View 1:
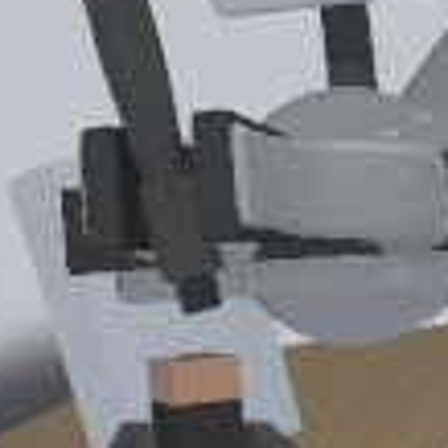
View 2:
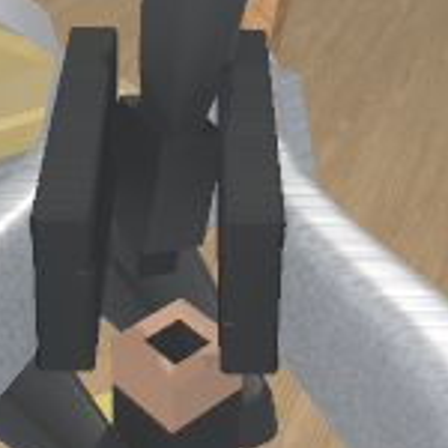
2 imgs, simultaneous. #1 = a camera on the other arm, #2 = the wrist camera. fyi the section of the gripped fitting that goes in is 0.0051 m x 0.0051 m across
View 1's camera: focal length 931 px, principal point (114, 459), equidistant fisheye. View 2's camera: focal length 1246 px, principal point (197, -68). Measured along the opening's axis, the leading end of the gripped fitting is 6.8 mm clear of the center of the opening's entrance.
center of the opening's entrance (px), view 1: (192, 356)
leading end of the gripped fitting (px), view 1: (202, 309)
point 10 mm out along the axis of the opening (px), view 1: (186, 287)
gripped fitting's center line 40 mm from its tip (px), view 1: (123, 29)
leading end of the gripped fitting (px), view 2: (144, 264)
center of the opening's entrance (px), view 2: (177, 341)
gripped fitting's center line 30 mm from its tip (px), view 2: (189, 12)
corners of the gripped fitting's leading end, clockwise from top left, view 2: (114, 255), (154, 249), (175, 273), (134, 279)
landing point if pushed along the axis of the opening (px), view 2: (144, 313)
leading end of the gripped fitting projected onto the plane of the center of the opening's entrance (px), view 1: (205, 359)
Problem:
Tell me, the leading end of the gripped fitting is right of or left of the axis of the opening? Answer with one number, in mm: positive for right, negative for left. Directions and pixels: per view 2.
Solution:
-3.6
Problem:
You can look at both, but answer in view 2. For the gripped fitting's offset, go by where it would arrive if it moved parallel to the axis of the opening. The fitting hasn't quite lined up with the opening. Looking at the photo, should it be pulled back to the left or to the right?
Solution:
It should be pulled back to the right.
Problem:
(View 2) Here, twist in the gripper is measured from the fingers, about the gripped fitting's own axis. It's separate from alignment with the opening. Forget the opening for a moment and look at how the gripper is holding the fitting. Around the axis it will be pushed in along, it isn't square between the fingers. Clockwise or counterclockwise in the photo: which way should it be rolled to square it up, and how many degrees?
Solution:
clockwise, 30 degrees
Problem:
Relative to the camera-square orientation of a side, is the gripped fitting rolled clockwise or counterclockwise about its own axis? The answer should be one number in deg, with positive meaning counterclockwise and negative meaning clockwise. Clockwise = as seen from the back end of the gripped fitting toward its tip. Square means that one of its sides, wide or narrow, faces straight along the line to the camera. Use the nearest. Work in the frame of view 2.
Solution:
32
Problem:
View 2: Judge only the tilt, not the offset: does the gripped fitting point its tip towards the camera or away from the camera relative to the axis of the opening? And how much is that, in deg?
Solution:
towards, 7°
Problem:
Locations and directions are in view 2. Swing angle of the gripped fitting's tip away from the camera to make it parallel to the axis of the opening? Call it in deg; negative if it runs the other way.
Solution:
7
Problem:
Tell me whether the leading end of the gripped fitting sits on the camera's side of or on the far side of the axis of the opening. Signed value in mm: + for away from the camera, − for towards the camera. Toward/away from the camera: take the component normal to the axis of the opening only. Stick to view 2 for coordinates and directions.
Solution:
4.6
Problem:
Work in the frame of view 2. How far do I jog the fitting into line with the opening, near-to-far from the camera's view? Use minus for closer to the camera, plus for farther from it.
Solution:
-4.6 mm
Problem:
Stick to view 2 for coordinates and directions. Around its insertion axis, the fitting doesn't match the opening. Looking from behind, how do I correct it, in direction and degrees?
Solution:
Counter-clockwise by 14°
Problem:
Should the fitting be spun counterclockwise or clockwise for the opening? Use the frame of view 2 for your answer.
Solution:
Counterclockwise
